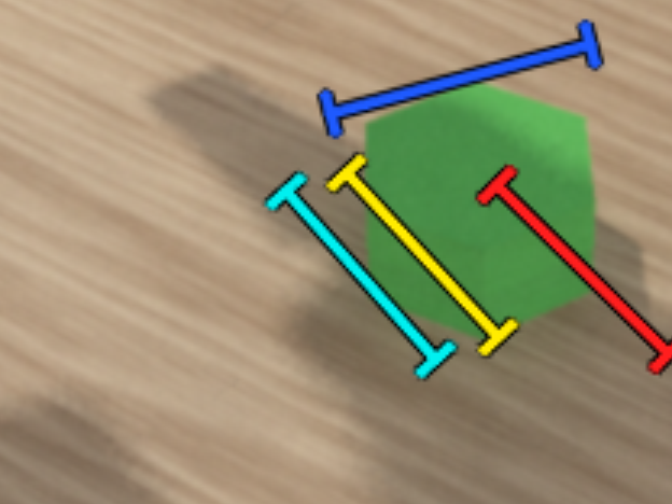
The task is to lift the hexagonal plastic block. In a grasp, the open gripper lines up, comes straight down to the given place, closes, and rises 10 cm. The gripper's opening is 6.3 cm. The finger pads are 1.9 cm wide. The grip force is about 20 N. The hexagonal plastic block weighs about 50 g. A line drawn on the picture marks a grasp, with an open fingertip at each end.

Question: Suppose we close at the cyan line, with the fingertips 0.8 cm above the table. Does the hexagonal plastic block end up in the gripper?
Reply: No
